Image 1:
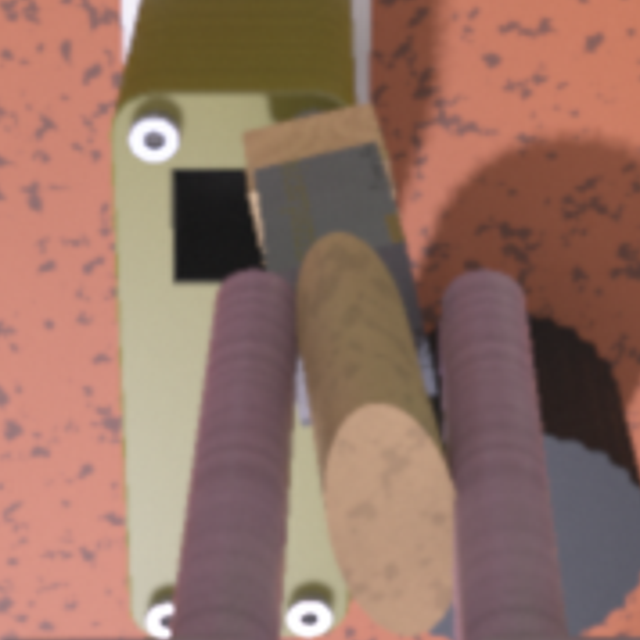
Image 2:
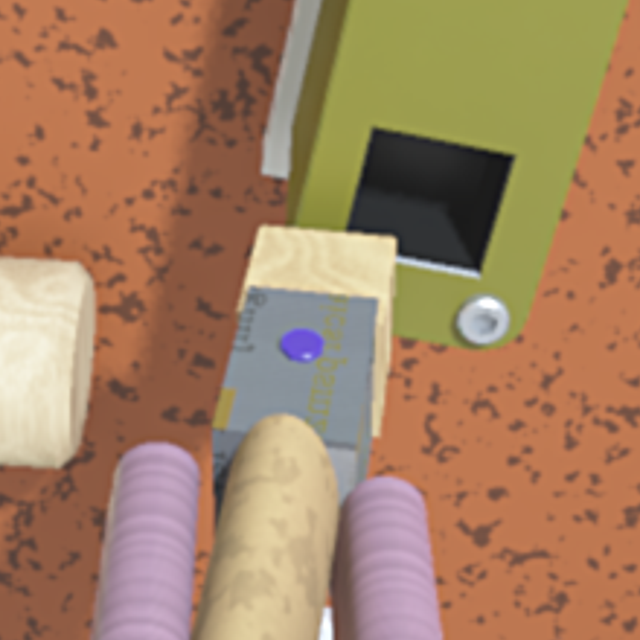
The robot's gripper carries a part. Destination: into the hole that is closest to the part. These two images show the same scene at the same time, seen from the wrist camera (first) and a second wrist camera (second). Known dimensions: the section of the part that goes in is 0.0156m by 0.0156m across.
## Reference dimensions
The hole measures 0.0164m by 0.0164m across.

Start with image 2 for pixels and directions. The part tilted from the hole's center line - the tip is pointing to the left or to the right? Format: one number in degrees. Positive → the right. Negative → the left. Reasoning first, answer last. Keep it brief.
Tip at (327,283)
30 mm back along its center line: (290,469)
If it were straight, that would be at (325,453)
The difference has a component of 35.7 px to the left
At about 9.98 px/mm, that's 35.7 / 9.98 = 3.6 mm
Its back end leans asin(3.6 / 30) = 7° that way, so its tip points to the right
Answer: +7
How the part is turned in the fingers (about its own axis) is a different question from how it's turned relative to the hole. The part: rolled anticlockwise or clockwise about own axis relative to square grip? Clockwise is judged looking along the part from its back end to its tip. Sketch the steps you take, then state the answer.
Across its tip, its midline runs from (264,277) to (390,289)
Square in the fingers, that would run from (265,268) to (389,298)
So it's rolled about 11° anticlockwise
Answer: Anticlockwise
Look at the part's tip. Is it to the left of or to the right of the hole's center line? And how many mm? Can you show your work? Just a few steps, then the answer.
Tip at (327,283), hole at (426,203)
Gap along the axis ≈ 4.2 mm
Pushed straight in, it lands at (327,263)
Its miss has a component of 101.3 px to the left
Scale that way ≈ 8.5 px/mm
Offset = 101.3 / 8.5 = 11.9 mm
Answer: Left, 11.9 mm
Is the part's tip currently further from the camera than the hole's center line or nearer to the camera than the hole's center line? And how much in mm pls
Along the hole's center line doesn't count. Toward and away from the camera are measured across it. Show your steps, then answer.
Image 2: tip at (327,283), hole at (426,203)
Image 1: tip at (318,172), hole at (240,227)
Let g be the gap along the axis, d the offset away from image 2's camera, and s the offset to the right in image 2
s ≈ -11.9 mm
In image 2 it looks 8.3 mm out along the axis: 0.52 g + 0.86 d + 0.05 s = 8.3
In image 1 it looks -6.8 mm out along the axis: 0.57 g - 0.78 d + 0.26 s = -6.8
Solving: g = 4.2 mm, d = 7.8 mm
Answer: Further, 7.8 mm
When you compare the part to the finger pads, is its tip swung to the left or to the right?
Right
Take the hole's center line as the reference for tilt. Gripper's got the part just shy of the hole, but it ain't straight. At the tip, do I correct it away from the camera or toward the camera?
Away
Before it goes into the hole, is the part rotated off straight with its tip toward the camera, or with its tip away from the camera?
It's rotated with its tip toward the camera.
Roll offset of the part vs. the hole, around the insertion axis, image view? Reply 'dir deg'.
ccw 11
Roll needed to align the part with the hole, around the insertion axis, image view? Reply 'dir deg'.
cw 11
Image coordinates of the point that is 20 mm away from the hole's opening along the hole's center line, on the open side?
(435,301)
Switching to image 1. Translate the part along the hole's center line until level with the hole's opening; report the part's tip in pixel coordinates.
(318,152)
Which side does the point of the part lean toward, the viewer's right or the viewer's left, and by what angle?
The viewer's left, 5°
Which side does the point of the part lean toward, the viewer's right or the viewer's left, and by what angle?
The viewer's left, 5°
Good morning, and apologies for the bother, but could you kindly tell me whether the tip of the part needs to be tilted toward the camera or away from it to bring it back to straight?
Toward
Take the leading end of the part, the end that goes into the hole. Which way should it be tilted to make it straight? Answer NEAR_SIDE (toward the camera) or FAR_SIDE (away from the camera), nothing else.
NEAR_SIDE
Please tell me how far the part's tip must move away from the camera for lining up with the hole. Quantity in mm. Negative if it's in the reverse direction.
+10.9
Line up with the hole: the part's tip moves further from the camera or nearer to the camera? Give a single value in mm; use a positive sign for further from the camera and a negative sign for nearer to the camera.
+10.9
